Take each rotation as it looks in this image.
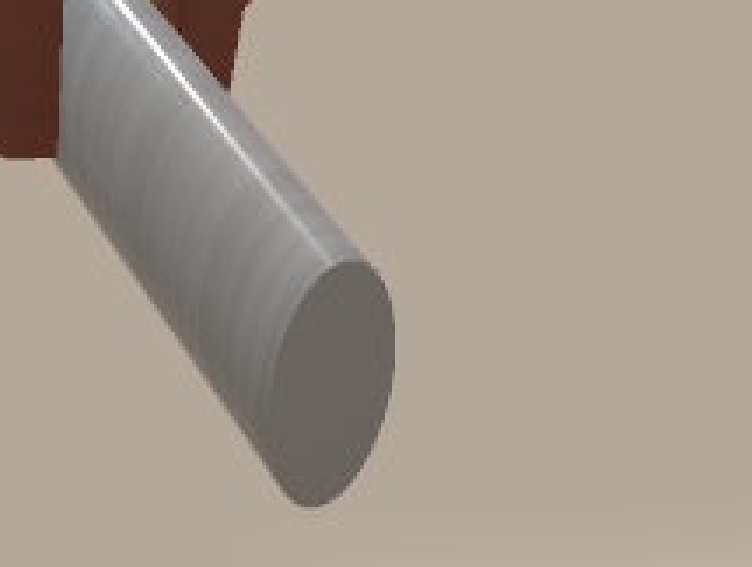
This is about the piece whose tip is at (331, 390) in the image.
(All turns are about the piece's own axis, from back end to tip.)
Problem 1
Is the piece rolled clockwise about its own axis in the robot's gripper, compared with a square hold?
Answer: No
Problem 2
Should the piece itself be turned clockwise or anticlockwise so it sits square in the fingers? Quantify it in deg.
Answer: 11° clockwise
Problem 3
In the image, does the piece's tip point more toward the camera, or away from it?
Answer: Toward
